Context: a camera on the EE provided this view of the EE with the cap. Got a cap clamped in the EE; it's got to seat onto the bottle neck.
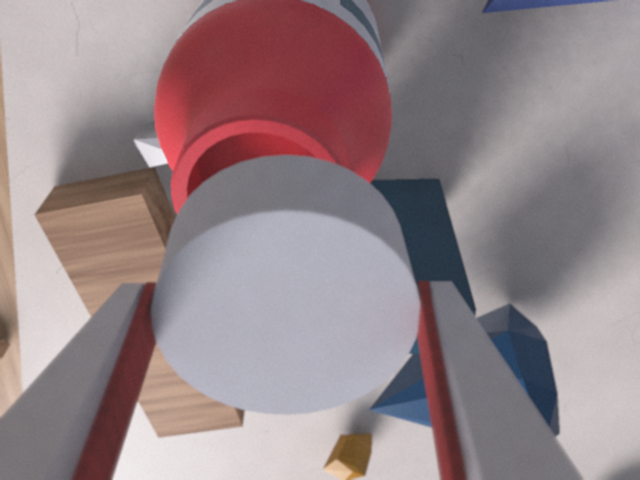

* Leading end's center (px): (287, 259)
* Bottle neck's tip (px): (260, 199)
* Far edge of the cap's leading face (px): (274, 344)
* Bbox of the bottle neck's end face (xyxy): [174, 120, 345, 267]
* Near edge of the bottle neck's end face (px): (269, 121)
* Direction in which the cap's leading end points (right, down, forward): [-0.04, -0.56, 0.83]
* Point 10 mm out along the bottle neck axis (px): (255, 228)
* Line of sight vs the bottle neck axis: 32 degrees
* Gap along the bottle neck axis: 18.1 mm
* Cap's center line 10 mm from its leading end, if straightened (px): (283, 297)
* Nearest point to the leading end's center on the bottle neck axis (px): (250, 254)
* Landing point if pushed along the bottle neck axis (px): (292, 203)
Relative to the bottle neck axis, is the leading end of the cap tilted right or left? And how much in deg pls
3 degrees left
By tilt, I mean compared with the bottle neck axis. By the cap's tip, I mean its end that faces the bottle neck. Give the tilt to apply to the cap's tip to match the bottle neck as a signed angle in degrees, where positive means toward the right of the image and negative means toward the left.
+3°
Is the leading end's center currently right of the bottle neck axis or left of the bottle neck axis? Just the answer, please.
Right
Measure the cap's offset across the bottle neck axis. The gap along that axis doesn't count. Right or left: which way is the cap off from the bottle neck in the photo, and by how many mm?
Right, 6.3 mm
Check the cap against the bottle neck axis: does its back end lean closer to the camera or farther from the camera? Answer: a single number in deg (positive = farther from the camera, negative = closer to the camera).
-1
